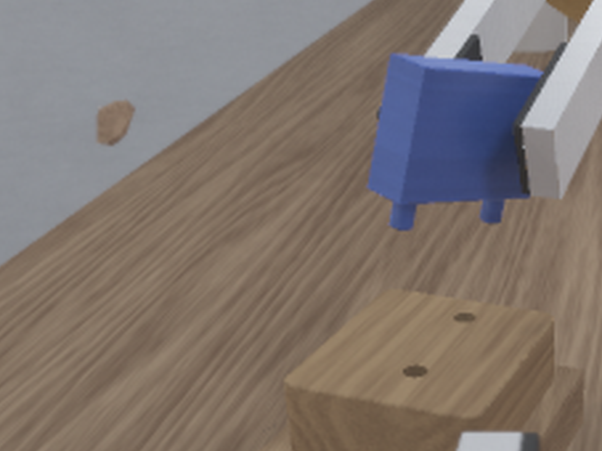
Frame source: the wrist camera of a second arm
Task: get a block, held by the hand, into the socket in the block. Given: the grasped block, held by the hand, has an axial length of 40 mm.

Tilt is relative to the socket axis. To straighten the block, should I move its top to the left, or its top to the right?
Top to the left

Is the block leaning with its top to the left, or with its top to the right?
Top to the right

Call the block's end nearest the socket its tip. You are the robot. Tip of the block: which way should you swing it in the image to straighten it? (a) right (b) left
a

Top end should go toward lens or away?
toward

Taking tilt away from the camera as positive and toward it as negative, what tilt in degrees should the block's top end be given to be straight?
-4°

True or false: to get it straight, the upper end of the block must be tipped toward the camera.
True

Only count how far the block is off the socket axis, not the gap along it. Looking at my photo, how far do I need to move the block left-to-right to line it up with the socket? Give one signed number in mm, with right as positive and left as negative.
-2.6 mm

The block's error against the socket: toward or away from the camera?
Away
